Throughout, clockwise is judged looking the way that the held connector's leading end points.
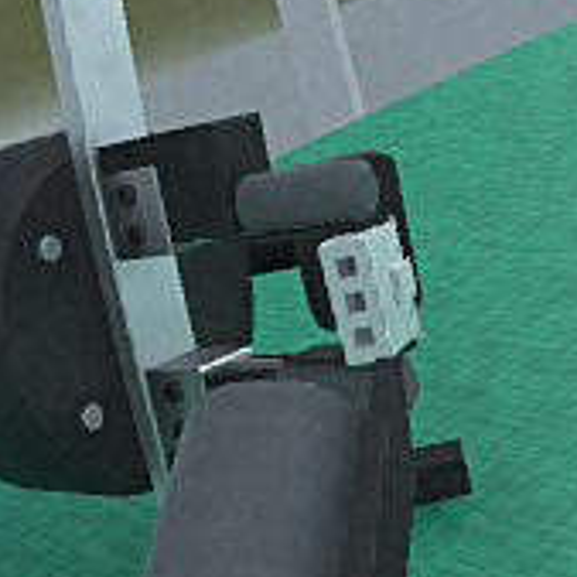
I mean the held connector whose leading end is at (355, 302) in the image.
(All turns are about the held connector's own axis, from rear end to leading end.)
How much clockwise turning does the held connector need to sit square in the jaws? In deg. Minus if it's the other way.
-2
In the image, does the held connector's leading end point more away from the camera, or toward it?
Toward
